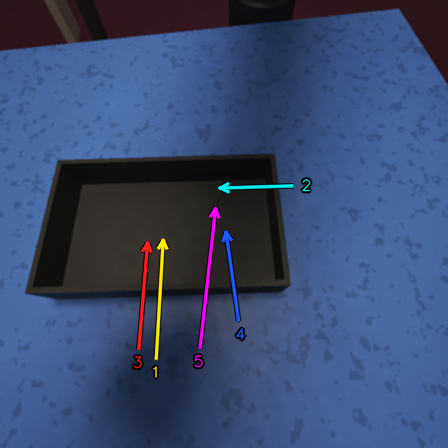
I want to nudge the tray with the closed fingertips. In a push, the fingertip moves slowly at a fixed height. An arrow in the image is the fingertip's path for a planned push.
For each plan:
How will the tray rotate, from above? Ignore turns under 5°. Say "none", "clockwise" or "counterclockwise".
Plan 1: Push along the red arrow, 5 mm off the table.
clockwise
